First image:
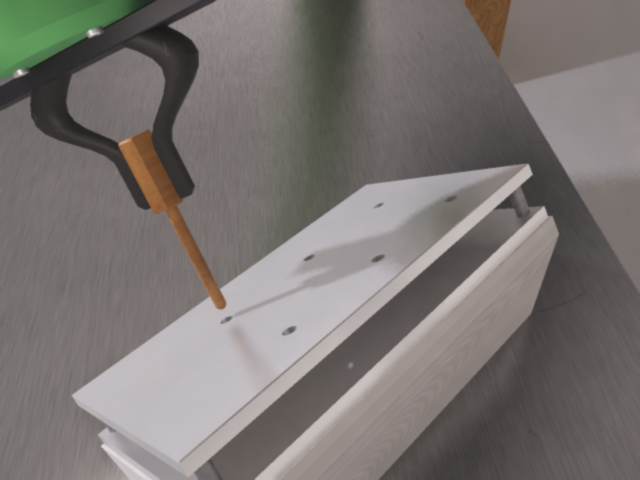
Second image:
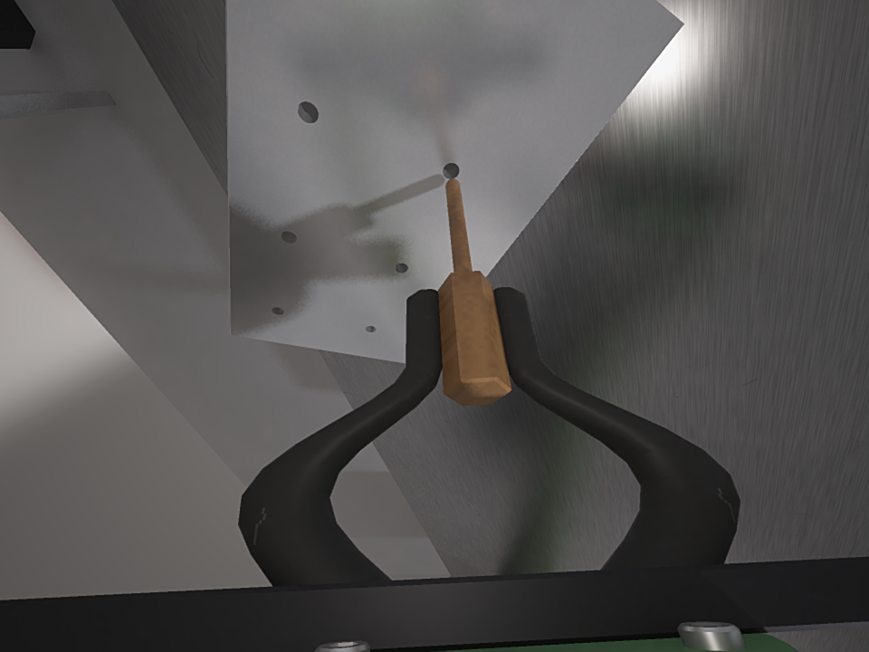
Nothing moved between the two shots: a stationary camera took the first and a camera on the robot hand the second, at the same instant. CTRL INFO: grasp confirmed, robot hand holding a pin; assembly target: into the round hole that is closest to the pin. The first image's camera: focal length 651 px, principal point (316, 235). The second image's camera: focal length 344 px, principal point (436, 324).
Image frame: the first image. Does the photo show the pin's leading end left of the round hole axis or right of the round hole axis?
right
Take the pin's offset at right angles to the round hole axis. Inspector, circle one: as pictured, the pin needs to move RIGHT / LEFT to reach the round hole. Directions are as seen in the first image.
Left
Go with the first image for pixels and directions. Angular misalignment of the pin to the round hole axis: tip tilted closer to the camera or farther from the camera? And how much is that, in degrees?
farther, 1.2°
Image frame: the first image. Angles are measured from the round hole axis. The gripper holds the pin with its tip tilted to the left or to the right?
The tip is tilted to the left.
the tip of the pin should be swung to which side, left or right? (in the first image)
right
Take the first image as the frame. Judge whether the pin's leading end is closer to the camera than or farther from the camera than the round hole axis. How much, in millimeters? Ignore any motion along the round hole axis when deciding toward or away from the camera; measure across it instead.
farther, 0.9 mm
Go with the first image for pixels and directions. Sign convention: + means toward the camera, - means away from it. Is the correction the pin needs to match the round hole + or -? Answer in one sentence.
The correction is +.
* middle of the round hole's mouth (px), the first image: (226, 319)
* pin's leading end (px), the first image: (223, 308)
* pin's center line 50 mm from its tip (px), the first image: (156, 180)
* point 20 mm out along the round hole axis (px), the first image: (199, 271)
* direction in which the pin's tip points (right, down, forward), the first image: [0.39, 0.87, 0.30]
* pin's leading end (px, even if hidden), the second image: (452, 182)
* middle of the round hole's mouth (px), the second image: (451, 171)
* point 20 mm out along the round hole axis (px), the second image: (458, 213)
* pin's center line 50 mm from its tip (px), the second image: (469, 322)
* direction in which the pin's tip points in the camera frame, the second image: [-0.04, -0.81, 0.59]
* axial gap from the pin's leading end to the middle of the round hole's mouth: 3.9 mm
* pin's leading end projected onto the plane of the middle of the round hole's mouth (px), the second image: (451, 175)
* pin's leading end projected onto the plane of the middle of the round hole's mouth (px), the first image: (228, 317)
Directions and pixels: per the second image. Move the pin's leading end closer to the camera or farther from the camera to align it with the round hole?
closer
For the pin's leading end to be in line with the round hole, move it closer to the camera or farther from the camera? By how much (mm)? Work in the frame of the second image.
closer, 1.2 mm
